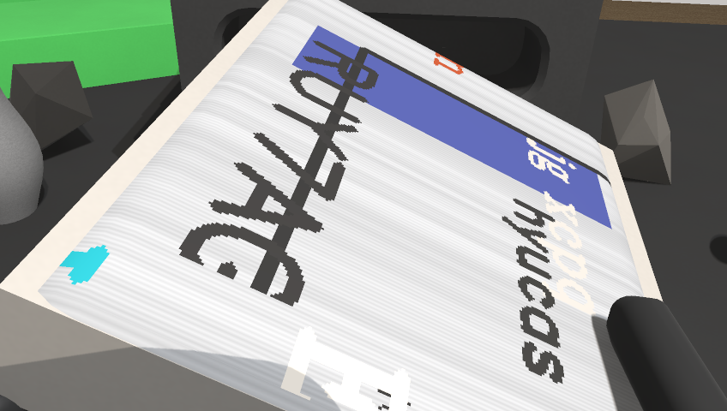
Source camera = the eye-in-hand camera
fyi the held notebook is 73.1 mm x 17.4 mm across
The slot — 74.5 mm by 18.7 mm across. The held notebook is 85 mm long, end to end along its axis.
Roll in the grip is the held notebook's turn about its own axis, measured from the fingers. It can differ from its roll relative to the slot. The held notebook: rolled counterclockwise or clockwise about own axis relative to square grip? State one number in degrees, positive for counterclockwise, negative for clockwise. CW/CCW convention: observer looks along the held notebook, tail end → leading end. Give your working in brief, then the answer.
Across its leading end, its midline runs from x=273, y=12 to x=586, y=176
Square in the fingers, that would run from x=263, y=81 to x=620, y=115
So it's rolled about 24° clockwise
Answer: -24
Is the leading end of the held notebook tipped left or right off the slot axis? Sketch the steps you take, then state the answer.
Leading end at x=436, y=97
50 mm back along its center line: x=411, y=255
If it were straight, that would be at x=464, y=235
The difference has a component of 53.7 px left
At about 7.51 px/mm, that's 53.7 / 7.51 = 7.2 mm
Its tail end leans asin(7.2 / 50) = 8° that way, so its leading end points right
Answer: right
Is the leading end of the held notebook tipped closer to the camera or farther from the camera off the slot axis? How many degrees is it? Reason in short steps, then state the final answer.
If it were straight, the held notebook would be seen about 21° from end-on
It's seen about 25° from end-on
Its tail end leans 25 - 21 = 4° farther from the camera, so its leading end points closer to the camera
Answer: closer, 4°
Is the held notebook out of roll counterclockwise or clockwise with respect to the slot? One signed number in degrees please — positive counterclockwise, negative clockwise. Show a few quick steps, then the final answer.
Across its leading end, its midline runs from x=273, y=12 to x=586, y=176
Matched to the slot, that would run from x=263, y=82 to x=621, y=114
So it's rolled about 24° clockwise
Answer: -24
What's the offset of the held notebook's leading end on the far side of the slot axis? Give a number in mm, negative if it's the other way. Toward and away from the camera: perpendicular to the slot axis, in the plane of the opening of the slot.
2.1
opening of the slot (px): x=380, y=60
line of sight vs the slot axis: 18°
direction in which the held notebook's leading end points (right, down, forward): [0.16, -0.57, 0.80]
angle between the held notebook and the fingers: 10°
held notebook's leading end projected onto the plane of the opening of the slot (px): x=429, y=63
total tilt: 9°
